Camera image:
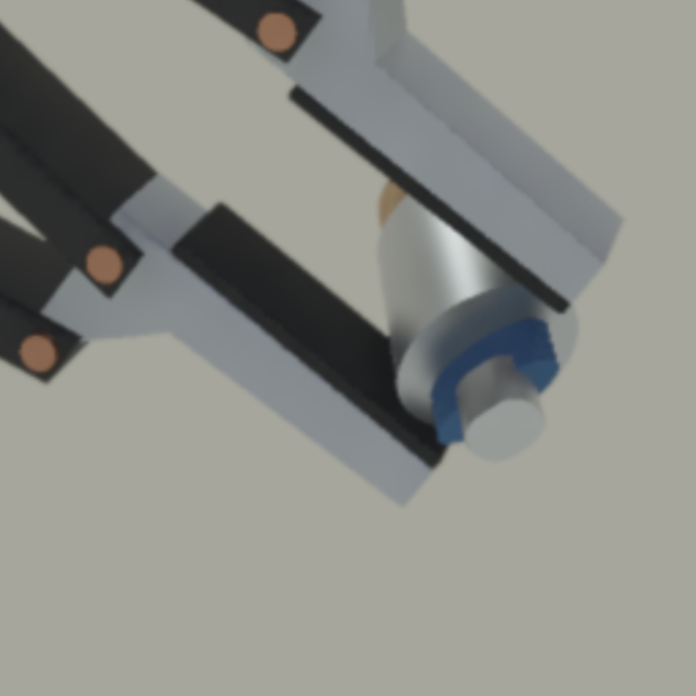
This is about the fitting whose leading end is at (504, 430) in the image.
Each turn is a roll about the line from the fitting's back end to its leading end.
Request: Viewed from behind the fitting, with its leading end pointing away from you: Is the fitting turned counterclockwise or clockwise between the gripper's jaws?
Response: counterclockwise
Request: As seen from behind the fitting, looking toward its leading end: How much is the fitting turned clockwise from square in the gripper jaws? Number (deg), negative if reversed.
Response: -17.6
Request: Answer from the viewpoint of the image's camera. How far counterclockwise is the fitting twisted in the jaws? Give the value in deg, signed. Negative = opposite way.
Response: -17.6
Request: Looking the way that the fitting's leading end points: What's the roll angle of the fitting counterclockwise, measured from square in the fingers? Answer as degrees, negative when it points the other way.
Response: 17.6
